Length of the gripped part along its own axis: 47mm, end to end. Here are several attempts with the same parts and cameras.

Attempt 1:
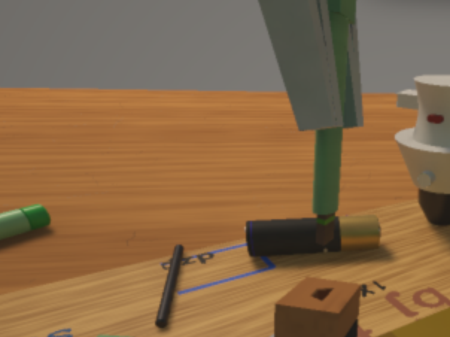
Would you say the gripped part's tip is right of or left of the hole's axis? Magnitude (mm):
0.0 mm
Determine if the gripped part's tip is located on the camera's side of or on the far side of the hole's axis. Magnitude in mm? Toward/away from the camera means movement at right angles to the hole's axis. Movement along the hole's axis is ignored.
0.0 mm
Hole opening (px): (321, 293)

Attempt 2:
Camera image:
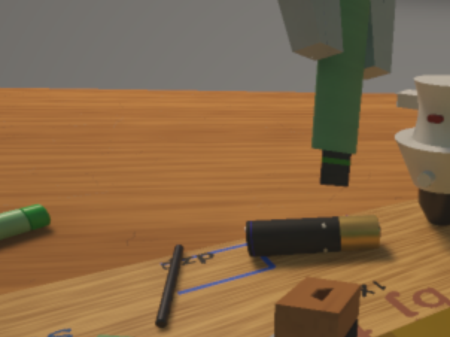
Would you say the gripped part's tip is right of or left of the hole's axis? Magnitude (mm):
Right, 0.7 mm
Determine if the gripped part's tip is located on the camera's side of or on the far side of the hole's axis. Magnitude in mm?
Camera's side, 1.2 mm
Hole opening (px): (321, 293)

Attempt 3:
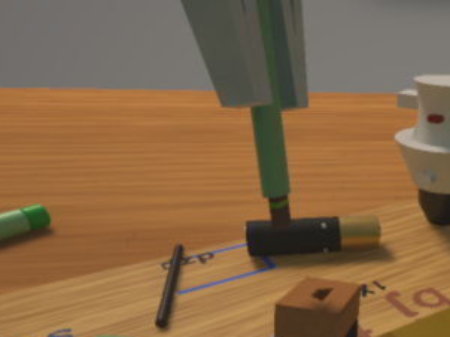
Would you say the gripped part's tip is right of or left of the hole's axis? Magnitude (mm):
Left, 6.8 mm
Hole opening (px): (321, 293)

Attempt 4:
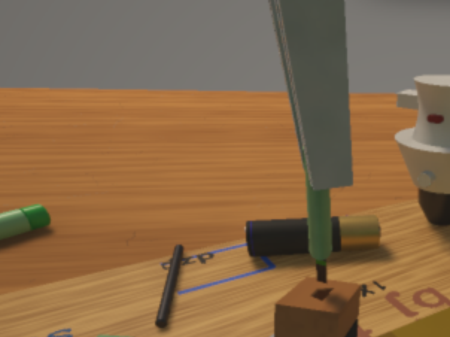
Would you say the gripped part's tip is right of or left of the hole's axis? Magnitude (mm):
0.0 mm
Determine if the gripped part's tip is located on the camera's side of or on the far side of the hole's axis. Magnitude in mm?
Camera's side, 0.3 mm
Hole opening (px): (321, 293)

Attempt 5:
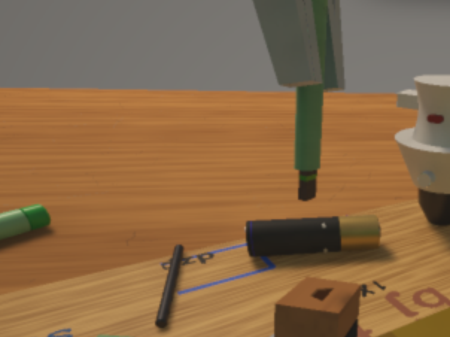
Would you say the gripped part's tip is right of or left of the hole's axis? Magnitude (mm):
Left, 3.2 mm
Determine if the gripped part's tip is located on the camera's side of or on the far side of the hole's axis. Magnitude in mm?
Far side, 6.2 mm
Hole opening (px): (321, 293)

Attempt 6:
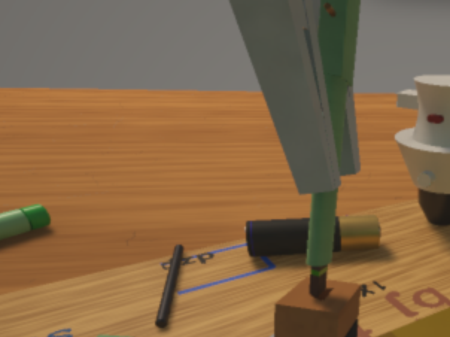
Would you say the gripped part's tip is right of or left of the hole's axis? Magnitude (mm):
Left, 0.8 mm
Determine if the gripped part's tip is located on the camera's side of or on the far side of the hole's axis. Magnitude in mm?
Camera's side, 2.4 mm
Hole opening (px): (321, 293)

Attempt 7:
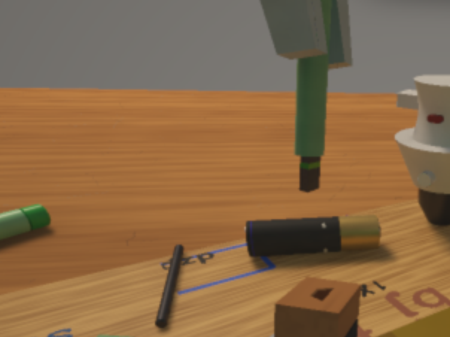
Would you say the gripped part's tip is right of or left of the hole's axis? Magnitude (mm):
Left, 2.7 mm
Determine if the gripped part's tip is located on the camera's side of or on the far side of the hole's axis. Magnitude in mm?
Camera's side, 4.0 mm
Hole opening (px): (321, 293)

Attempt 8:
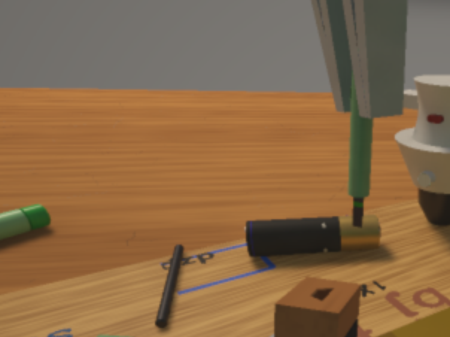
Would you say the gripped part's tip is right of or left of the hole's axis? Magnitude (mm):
Right, 5.3 mm
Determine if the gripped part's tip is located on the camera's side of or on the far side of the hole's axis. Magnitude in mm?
Far side, 2.5 mm
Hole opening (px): (321, 293)
